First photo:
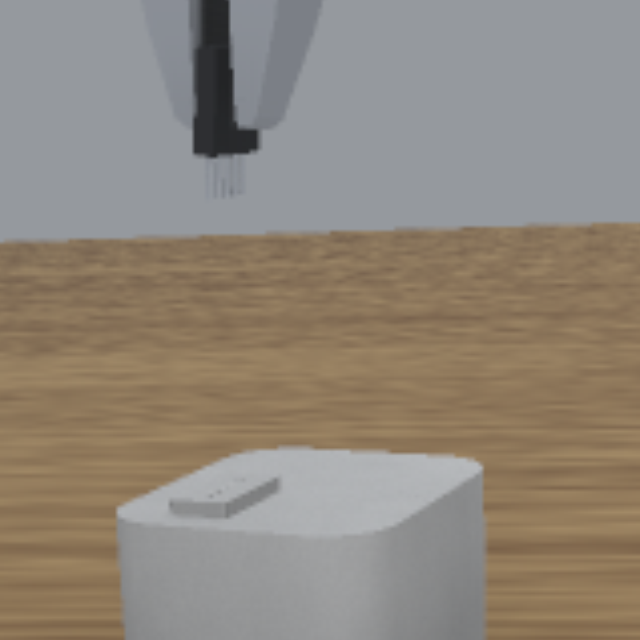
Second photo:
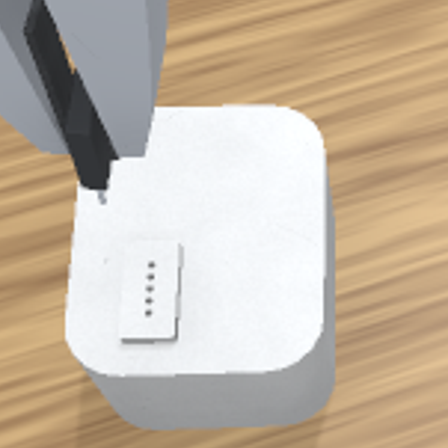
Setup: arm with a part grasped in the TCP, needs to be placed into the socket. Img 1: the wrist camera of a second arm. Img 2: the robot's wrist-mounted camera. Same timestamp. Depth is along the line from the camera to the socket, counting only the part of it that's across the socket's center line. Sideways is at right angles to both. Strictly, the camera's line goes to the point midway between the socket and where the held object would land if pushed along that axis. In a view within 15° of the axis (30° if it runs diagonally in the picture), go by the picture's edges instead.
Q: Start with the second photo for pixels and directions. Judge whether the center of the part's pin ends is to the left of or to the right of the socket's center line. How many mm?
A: 2.4 mm right
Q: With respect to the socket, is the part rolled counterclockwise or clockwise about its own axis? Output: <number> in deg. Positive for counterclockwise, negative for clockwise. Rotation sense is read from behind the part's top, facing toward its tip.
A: -4
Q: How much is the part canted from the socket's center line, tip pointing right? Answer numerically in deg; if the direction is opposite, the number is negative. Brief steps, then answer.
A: Tip at (108, 173)
20 mm back along its center line: (86, 99)
If it were straight, that would be at (72, 99)
The difference has a component of 12.6 px right
At about 7.38 px/mm, that's 12.6 / 7.38 = 1.7 mm
Its top leans asin(1.7 / 20) = 5° that way, so its tip points left
=> -5
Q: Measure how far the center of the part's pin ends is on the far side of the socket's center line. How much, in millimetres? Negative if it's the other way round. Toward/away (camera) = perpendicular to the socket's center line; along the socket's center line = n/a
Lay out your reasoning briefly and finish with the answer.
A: The second photo: tip at (108, 173), socket at (149, 288)
The first photo: tip at (225, 197), socket at (225, 487)
Let g be the gap along the axis, d the offset away from the second photo's camera, and s the offset to the right in the second photo
s ≈ 2.4 mm
In the second photo it looks 18.6 mm out along the axis: 0.47 g + 0.88 d - 0.01 s = 18.6
In the first photo it looks 44.5 mm out along the axis: 0.98 g + 0.22 d = 44.5
Solving: g = 46.2 mm, d = -3.5 mm
=> -3.5
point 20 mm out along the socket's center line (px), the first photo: (218, 365)
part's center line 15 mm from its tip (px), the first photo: (228, 96)
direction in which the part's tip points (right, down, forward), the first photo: [-0.04, 0.94, 0.35]
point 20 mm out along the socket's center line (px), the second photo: (125, 240)
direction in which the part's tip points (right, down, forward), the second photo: [-0.15, 0.39, 0.91]
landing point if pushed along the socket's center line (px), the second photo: (168, 297)
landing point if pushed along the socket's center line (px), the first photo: (240, 491)
